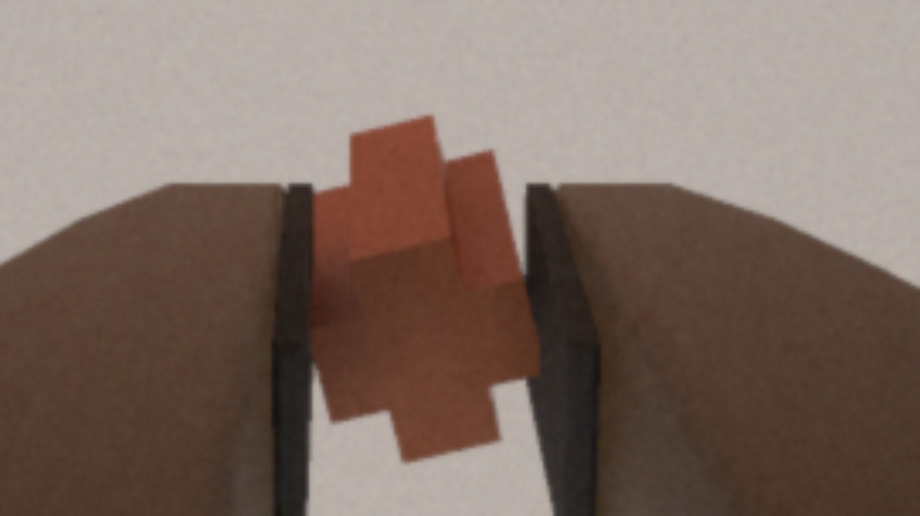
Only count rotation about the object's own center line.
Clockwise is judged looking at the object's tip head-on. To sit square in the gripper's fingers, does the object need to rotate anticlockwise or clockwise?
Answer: anticlockwise
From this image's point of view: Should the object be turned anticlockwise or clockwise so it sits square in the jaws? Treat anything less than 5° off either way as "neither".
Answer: clockwise
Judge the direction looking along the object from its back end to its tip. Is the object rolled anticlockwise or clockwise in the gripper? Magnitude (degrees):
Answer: 14° anticlockwise
